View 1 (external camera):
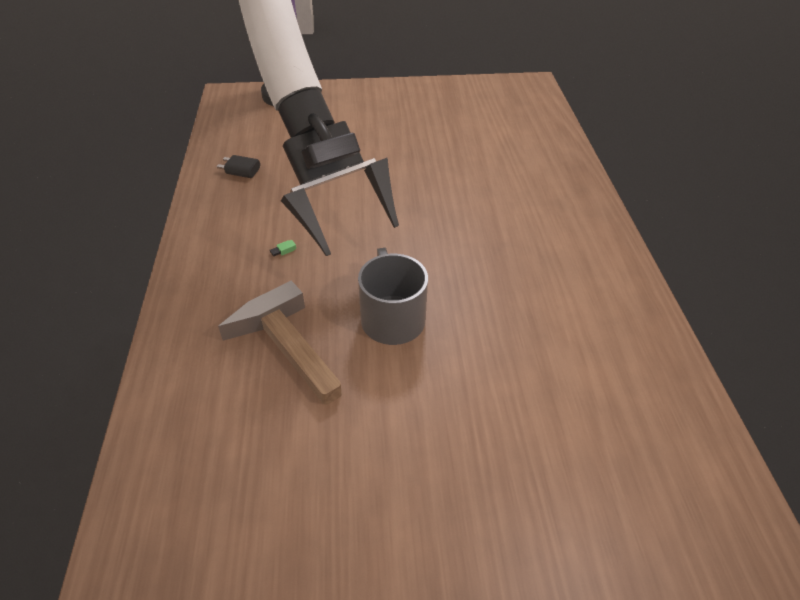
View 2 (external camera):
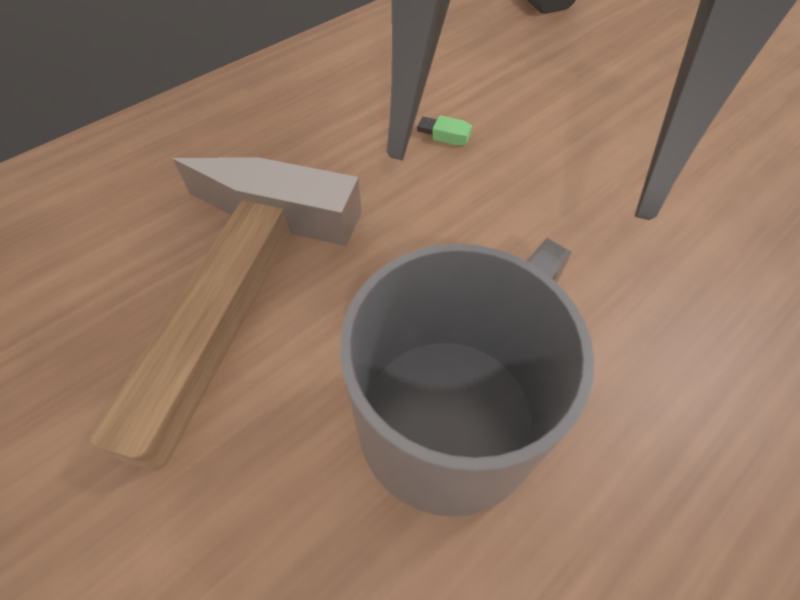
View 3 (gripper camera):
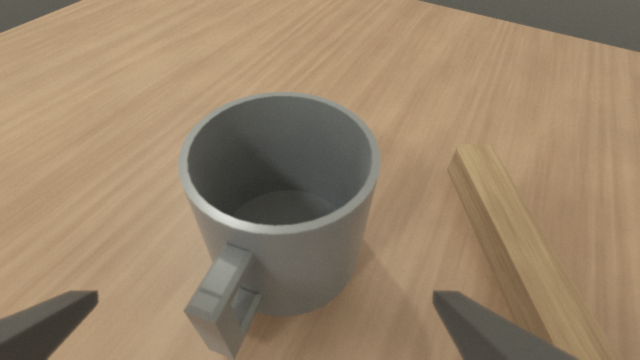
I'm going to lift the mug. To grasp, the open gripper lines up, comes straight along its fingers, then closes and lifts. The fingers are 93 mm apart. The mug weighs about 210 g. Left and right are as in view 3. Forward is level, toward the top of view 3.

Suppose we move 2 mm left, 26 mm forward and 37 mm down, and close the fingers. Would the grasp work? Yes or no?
Yes
